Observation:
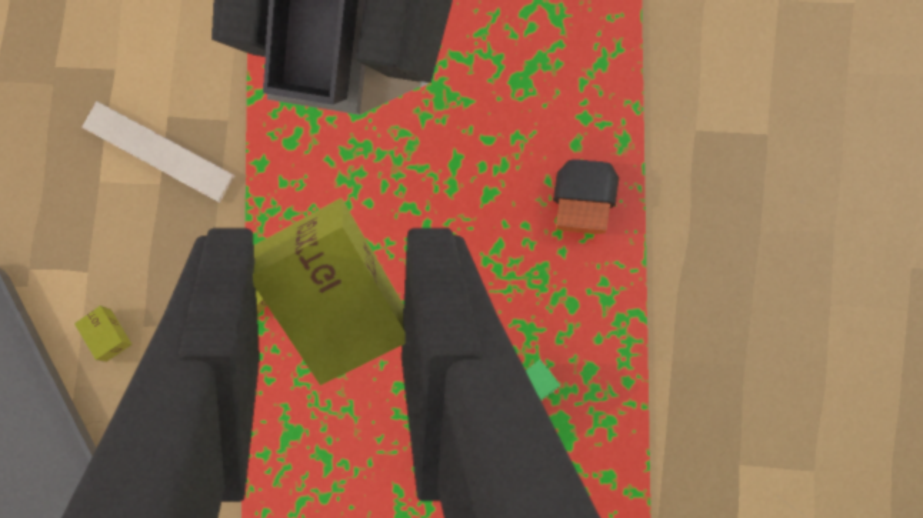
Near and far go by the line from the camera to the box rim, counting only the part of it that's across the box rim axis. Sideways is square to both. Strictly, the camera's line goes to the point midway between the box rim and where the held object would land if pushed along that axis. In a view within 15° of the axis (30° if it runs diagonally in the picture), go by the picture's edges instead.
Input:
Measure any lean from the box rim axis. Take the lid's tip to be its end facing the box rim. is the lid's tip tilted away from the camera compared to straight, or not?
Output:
yes
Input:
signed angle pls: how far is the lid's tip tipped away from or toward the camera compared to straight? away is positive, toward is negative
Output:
+12°
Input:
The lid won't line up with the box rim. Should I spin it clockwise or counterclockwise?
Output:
Spin it 35° clockwise.
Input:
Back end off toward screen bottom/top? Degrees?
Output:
Toward screen bottom, 14°
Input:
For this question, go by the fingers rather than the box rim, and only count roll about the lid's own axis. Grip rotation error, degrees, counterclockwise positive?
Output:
+30°
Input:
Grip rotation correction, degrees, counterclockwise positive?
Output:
-30°
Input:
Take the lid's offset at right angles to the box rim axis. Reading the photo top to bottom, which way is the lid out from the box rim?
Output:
Toward the bottom
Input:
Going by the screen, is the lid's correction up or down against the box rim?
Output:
The correction is up on the screen.
